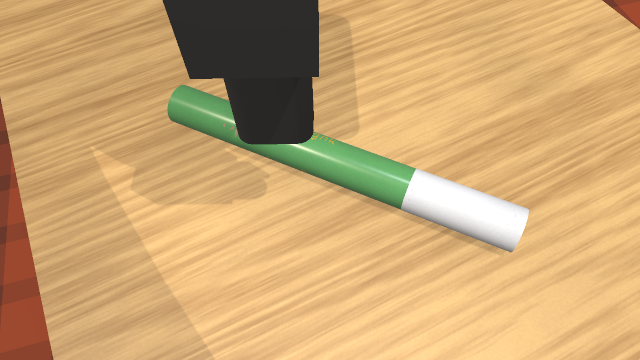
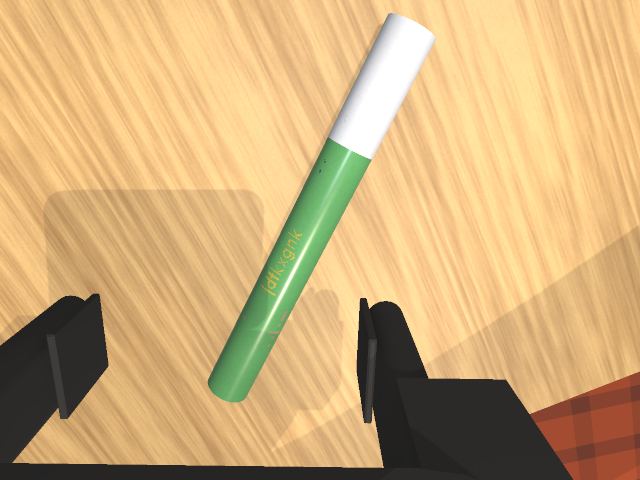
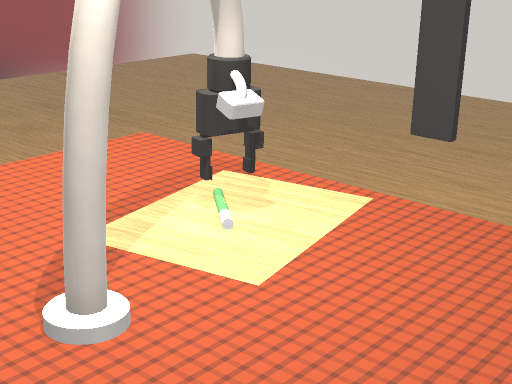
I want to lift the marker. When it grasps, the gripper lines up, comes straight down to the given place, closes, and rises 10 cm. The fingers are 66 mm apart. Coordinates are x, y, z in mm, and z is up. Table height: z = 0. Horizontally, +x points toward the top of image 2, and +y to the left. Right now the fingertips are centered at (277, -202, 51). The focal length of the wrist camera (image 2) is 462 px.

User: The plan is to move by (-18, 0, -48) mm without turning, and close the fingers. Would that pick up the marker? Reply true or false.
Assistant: true

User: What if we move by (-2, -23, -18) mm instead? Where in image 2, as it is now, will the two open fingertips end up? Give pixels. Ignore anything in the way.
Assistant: (209, 305) and (429, 309)

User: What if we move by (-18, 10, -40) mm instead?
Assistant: (134, 321) and (320, 324)

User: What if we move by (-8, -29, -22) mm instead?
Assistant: (234, 317) and (444, 320)
